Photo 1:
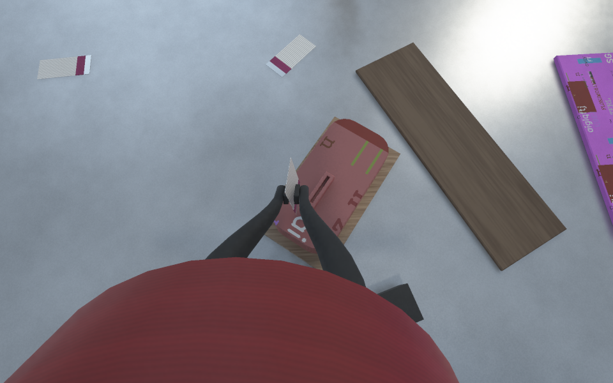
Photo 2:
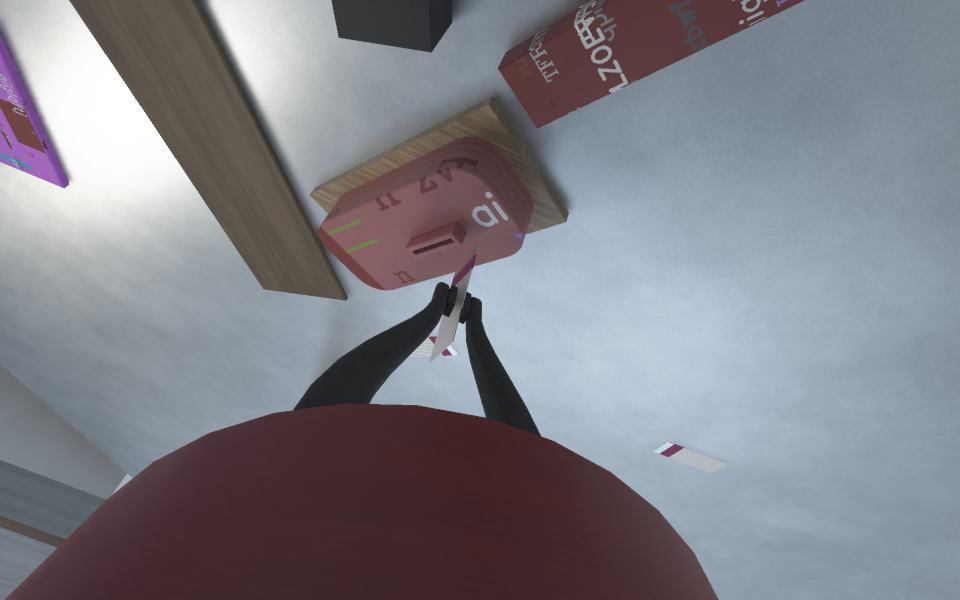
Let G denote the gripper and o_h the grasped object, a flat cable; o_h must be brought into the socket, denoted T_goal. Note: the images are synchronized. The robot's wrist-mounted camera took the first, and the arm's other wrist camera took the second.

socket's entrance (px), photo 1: (319, 189)
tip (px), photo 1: (298, 199)
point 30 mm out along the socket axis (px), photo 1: (321, 168)
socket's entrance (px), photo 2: (432, 247)
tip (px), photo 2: (466, 258)
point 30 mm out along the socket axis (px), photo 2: (401, 314)
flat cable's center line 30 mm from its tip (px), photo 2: (446, 332)
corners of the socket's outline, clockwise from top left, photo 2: (412, 251), (450, 238), (453, 242), (415, 255)
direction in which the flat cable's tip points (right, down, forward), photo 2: [0.18, -0.79, 0.59]
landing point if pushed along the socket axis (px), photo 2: (470, 249)
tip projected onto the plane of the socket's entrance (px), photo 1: (298, 201)
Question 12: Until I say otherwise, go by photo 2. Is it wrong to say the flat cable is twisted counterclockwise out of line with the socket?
No
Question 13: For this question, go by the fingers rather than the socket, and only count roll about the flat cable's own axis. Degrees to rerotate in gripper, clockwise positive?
-7.6°
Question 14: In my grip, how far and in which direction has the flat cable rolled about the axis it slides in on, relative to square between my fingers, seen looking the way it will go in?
7.6° clockwise
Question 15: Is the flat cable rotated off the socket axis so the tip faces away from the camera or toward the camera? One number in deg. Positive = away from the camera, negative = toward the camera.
-0.5
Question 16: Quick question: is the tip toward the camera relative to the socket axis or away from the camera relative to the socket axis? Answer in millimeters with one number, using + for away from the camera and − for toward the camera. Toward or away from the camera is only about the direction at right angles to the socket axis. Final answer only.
-7
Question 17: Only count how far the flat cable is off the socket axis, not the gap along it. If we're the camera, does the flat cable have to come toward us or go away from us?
away from us
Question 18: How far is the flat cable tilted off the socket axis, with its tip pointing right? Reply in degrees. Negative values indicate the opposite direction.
-5.1
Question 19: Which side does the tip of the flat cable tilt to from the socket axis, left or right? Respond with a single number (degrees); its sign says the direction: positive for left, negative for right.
5.1
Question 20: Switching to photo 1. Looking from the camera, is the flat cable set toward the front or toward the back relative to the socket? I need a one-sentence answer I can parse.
It is set toward the front.
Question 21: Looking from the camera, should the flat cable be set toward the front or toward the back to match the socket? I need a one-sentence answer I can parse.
It should be set toward the back.
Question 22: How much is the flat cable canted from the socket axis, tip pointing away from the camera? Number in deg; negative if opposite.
-0.3
